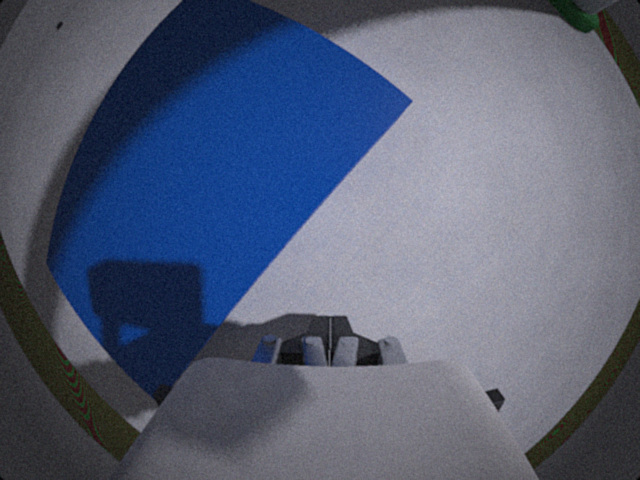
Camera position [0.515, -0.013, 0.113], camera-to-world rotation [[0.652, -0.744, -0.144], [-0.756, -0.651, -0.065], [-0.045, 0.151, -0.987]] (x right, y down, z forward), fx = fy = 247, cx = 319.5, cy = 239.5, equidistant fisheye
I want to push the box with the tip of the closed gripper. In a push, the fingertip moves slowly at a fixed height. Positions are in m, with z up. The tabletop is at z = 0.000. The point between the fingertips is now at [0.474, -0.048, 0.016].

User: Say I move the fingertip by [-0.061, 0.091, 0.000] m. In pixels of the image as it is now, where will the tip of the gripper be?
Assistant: [131, 284]

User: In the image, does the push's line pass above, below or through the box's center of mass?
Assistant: Below it

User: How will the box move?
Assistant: It slides, and turns clockwise by about 30° (seen from above).

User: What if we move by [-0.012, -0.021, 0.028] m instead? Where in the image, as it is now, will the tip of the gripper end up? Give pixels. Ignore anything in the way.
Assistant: [348, 409]

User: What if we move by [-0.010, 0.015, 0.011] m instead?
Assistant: [284, 332]

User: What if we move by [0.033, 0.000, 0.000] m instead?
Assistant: [383, 272]
